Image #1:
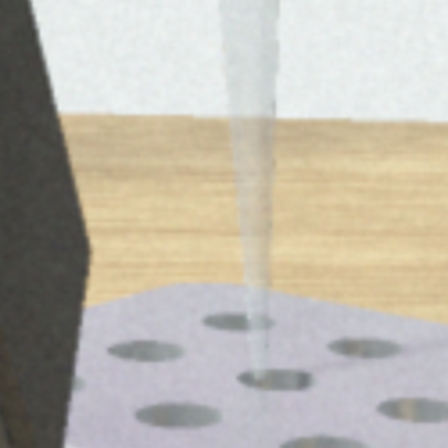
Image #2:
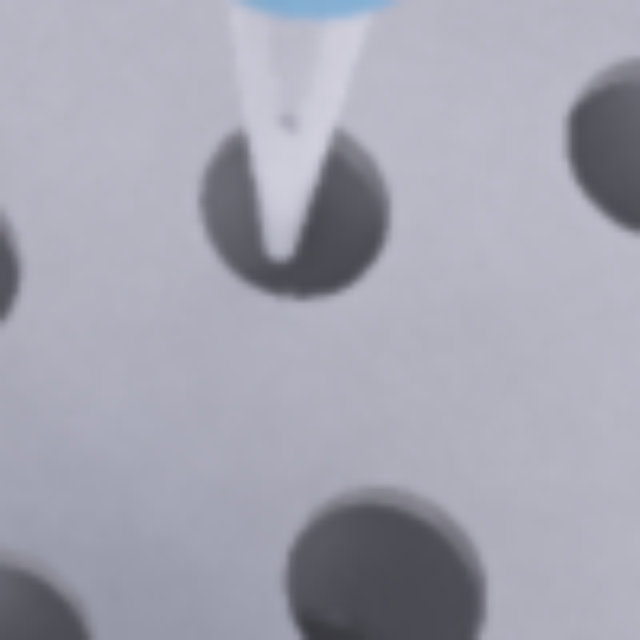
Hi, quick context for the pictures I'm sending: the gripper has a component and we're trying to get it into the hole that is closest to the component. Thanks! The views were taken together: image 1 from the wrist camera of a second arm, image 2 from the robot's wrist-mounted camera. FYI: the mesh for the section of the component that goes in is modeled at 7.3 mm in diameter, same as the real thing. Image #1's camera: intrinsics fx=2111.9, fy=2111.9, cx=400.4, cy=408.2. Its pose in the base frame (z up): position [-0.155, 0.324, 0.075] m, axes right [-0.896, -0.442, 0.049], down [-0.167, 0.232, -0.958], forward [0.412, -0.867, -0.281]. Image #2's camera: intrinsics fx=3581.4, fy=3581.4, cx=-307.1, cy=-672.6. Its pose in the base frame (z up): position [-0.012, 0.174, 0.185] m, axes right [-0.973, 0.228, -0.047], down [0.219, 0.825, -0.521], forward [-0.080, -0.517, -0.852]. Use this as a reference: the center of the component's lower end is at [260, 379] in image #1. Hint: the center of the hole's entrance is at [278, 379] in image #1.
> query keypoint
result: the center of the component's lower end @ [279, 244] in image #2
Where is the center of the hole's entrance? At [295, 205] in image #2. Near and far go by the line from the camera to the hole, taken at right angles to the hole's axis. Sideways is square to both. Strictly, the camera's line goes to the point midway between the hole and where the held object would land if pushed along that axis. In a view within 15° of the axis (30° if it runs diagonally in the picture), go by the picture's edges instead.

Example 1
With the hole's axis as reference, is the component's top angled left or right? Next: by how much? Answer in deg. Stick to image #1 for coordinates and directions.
3.5° left
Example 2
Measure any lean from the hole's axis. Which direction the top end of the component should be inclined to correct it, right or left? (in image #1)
It should be inclined to the right.
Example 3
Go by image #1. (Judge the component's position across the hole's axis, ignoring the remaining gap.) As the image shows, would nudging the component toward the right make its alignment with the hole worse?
No
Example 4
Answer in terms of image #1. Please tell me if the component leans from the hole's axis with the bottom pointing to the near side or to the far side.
near side
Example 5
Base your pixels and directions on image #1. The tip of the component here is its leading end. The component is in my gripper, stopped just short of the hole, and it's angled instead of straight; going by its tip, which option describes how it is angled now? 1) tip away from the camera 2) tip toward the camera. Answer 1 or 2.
2
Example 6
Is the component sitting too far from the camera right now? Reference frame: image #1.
No
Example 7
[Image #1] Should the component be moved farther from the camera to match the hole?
Yes
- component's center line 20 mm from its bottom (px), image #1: [254, 200]
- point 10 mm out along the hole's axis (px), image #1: [281, 292]
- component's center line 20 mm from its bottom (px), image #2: [290, 113]
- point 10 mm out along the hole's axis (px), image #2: [315, 138]
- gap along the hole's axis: 0.2 mm
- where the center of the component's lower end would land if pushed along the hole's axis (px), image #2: [279, 246]
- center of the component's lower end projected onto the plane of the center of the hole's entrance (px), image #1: [260, 380]
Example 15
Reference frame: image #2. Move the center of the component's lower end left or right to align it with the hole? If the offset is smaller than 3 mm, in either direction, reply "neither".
neither
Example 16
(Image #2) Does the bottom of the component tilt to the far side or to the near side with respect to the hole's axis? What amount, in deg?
2.2° to the far side
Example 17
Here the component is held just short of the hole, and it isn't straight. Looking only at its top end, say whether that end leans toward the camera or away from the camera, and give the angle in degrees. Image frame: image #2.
Toward the camera, 2.2°
